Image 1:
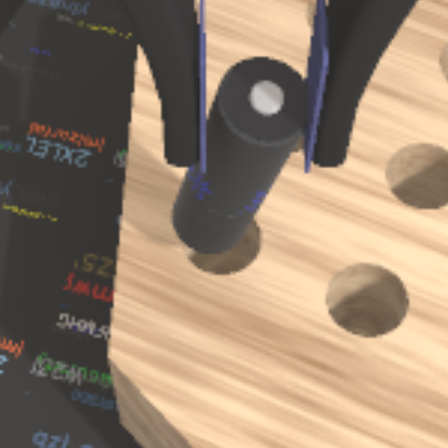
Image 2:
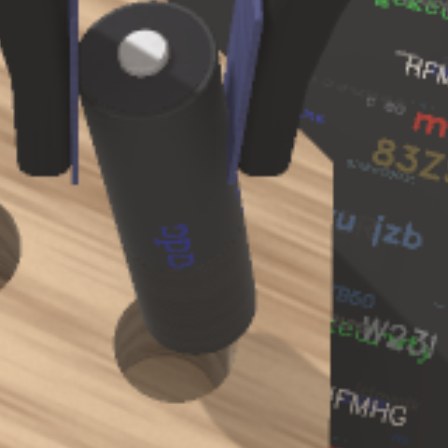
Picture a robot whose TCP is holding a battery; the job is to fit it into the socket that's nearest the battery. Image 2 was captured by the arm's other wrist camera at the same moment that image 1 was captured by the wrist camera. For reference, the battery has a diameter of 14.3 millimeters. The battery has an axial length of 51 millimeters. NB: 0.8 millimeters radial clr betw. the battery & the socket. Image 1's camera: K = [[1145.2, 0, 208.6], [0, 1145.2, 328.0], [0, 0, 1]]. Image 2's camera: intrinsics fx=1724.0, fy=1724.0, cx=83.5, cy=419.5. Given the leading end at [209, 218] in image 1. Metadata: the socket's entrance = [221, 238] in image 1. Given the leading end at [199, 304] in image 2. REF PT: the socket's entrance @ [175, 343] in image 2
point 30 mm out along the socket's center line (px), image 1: [223, 153]
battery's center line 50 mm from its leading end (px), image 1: [265, 99]
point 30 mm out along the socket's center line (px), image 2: [188, 260]
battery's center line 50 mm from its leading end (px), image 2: [144, 57]
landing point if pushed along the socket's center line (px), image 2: [193, 332]
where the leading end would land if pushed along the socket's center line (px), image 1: [209, 246]
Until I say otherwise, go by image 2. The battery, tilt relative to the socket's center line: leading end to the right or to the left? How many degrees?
right, 11 deg
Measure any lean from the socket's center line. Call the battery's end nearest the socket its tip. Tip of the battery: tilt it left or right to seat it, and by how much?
Left by 11°
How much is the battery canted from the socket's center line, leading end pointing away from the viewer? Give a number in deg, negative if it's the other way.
-8
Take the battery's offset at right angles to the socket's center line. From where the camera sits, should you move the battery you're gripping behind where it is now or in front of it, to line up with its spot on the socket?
In front
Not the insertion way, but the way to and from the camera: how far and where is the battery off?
2.0 mm too far from the camera
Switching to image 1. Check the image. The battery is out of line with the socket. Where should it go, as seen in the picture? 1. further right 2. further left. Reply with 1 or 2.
1
